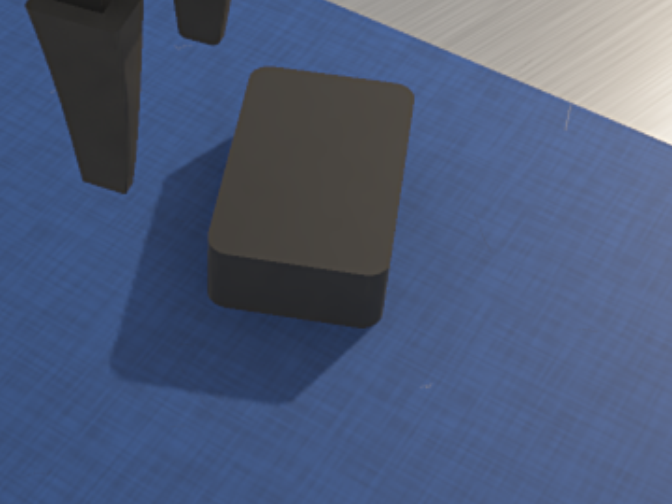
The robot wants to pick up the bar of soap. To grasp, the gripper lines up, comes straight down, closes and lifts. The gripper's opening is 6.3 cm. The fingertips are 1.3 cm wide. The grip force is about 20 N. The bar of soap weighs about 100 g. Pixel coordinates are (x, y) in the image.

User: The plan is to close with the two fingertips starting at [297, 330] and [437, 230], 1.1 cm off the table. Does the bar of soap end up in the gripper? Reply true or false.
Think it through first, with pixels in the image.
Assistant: Way in: clear.
The fingers overlap it by 1.5 cm from their tips.
They meet a corner or a slope.
That's too steep for friction to hold.
Answer: false
